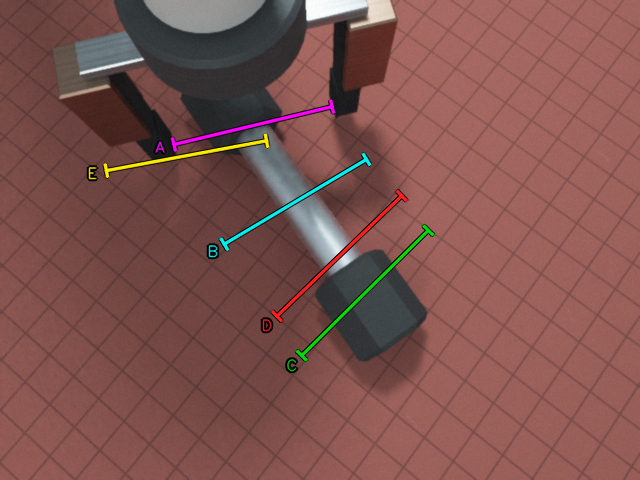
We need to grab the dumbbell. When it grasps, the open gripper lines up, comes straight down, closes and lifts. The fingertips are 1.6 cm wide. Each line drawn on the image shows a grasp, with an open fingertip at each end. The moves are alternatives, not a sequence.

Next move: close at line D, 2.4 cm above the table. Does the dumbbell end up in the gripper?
No.

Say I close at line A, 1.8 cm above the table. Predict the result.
It swings in the fingers, since they grip too far from its center of mass.

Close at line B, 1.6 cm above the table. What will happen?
It's held firmly, and lifts cleanly.
